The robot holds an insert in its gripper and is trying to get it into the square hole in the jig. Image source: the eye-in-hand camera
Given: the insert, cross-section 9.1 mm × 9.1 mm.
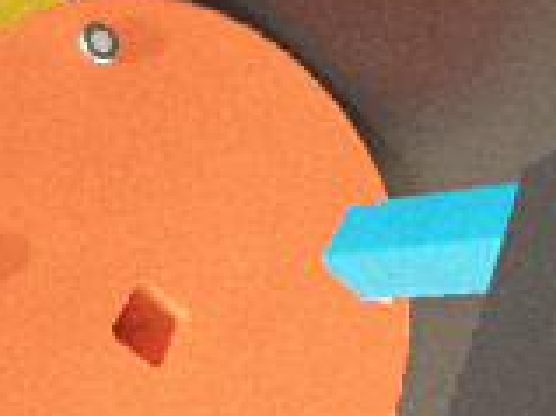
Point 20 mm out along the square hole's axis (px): (235, 300)
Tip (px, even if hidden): (356, 252)
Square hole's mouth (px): (150, 324)
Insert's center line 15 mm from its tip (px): (442, 243)
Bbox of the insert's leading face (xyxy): [321, 206, 389, 297]
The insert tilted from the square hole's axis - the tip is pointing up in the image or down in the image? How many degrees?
7.2° up
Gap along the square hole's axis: 43.4 mm
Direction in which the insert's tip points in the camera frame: [-0.77, 0.14, 0.62]
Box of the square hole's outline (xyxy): [109, 277, 189, 370]
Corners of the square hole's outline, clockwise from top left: (140, 277), (189, 314), (160, 370), (109, 333)
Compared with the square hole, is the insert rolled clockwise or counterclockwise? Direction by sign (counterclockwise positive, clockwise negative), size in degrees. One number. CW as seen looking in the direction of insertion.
0.0
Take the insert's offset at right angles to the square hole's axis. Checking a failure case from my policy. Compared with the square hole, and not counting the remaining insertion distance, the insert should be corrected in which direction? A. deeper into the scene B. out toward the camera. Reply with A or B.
B
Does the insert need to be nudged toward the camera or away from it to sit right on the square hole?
Toward it
